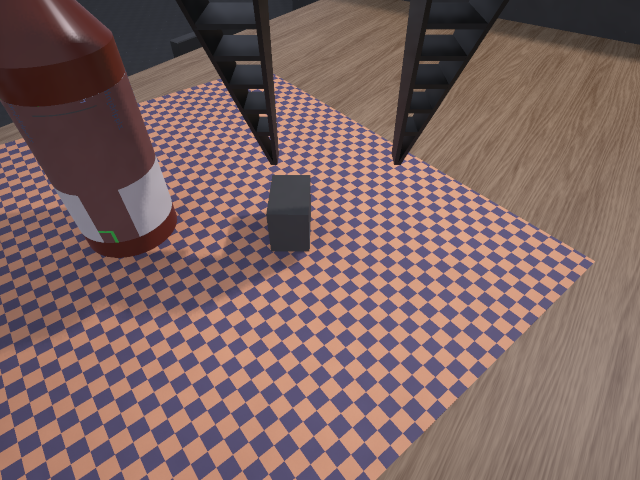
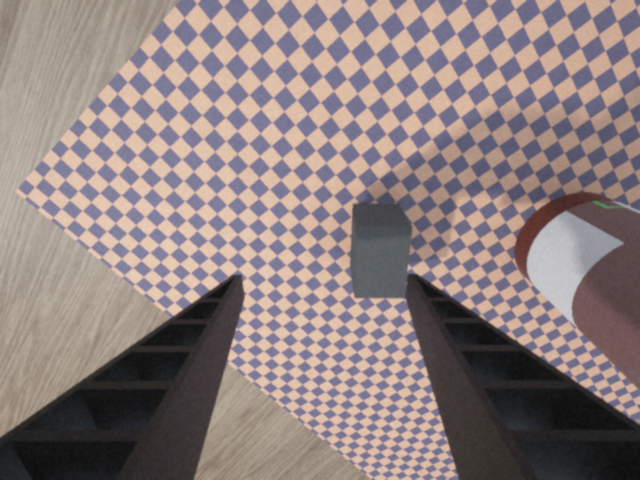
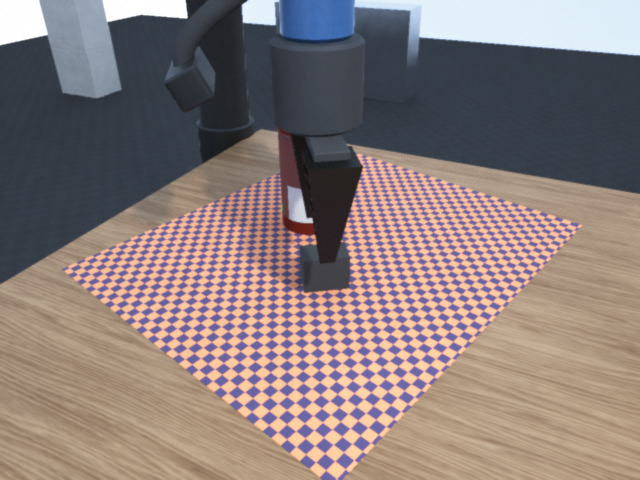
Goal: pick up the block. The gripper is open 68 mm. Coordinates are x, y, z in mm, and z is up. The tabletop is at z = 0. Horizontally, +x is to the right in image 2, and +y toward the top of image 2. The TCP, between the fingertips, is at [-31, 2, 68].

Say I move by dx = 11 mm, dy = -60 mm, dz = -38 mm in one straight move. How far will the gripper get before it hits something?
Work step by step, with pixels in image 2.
Path of the gripper's tip: [324, 285] to [342, 335]
Height above the table: 68 mm to 30 mm
Nothing is in the way.
Answer: All the way

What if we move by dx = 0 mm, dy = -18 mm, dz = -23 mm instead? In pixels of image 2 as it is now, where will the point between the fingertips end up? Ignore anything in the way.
[325, 291]

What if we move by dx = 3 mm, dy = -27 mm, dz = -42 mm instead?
[328, 285]

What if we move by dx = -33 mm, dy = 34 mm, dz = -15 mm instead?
[246, 196]

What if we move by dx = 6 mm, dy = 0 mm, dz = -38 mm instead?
[335, 245]
